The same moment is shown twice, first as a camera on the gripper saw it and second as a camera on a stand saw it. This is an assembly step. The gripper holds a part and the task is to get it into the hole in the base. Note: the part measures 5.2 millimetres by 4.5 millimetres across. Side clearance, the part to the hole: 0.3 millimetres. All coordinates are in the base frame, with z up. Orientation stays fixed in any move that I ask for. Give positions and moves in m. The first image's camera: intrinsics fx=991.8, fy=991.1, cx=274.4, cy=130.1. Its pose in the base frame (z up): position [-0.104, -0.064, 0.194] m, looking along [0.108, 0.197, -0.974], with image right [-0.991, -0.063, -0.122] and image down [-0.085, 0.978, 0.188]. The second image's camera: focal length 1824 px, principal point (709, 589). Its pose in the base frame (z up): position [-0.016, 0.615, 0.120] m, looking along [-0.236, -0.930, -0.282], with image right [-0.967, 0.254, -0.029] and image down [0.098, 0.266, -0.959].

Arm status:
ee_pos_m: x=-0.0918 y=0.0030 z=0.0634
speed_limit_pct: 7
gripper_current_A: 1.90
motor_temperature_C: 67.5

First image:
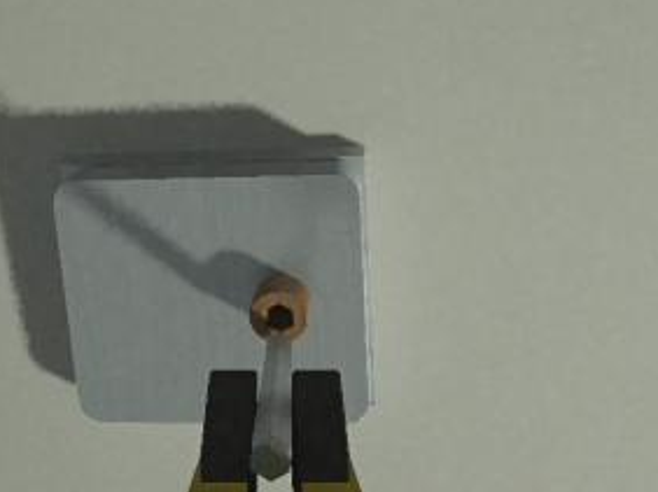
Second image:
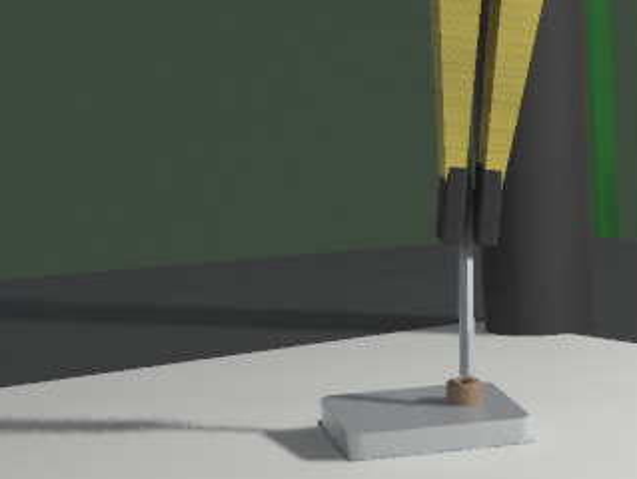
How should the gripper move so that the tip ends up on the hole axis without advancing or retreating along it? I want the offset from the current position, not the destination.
x=0.0007 y=-0.0044 z=0.0003
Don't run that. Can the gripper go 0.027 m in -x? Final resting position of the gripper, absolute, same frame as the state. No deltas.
x=-0.1188 y=0.0030 z=0.0634
